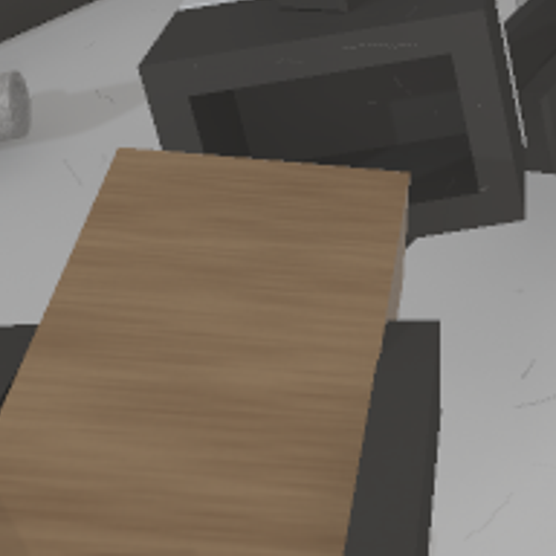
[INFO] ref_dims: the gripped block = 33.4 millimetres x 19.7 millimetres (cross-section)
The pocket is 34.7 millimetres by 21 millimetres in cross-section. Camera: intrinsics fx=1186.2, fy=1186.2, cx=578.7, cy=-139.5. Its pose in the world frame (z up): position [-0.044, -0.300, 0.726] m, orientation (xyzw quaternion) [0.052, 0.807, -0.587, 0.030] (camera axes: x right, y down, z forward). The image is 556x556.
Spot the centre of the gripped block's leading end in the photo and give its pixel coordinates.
(268, 213)
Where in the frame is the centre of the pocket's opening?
(336, 145)
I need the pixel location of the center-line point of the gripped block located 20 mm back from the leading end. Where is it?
(225, 362)
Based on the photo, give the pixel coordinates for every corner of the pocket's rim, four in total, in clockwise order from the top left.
(188, 96), (451, 53), (480, 193), (226, 234)
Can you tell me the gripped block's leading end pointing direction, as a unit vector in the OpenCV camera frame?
[0.01, -0.54, 0.84]
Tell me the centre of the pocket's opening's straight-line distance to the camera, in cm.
16.5 cm
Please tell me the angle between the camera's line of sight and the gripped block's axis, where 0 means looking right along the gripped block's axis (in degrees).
51
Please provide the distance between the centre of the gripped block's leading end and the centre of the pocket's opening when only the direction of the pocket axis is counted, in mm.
14.7
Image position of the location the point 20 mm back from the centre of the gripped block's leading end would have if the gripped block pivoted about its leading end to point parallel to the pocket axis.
(228, 322)
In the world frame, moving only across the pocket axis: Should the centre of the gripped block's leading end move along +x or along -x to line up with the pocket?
-x
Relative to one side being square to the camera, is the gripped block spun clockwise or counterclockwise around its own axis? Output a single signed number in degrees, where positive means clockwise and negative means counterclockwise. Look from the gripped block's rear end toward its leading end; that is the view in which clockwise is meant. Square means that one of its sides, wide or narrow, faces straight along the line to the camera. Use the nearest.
-12
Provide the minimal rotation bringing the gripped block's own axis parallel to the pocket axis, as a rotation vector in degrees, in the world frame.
[16, 0, 5]
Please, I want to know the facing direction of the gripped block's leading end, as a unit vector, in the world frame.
[-0.08, -0.96, 0.25]
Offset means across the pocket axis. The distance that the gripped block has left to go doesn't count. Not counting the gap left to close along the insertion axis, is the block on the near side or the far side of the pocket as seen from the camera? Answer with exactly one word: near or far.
far
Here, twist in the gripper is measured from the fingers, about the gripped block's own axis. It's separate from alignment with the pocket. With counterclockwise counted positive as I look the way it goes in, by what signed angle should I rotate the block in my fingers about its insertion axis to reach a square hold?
5°
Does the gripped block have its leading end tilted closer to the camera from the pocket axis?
Yes
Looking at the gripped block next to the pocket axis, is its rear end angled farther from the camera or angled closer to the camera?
Farther
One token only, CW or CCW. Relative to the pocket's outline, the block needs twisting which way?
CCW
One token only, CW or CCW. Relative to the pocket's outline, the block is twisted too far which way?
CW
